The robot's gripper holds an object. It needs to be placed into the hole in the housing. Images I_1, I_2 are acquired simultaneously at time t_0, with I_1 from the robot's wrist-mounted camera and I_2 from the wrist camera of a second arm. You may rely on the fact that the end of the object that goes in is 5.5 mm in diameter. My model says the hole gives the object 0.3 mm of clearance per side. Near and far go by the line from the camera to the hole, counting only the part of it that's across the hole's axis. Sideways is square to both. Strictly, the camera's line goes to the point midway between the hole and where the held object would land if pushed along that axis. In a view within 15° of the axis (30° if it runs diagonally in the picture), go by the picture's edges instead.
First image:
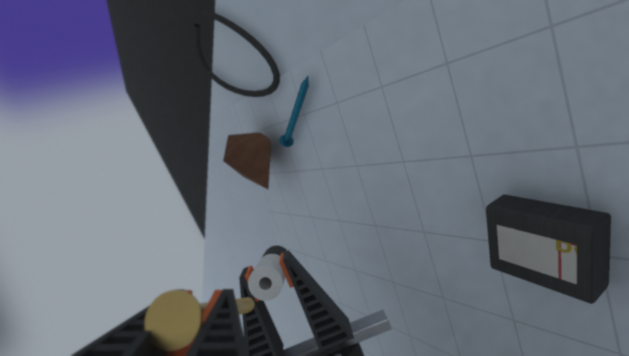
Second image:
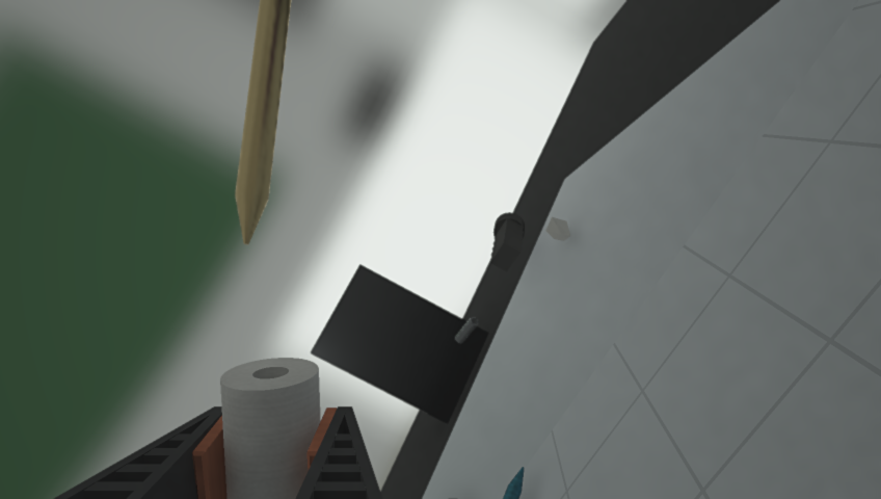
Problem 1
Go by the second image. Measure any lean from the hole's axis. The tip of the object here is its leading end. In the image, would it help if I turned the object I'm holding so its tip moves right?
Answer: Yes
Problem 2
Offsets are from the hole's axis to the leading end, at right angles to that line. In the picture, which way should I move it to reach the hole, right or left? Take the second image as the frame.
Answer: right
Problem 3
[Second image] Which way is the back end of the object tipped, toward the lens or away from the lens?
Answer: Away from the lens
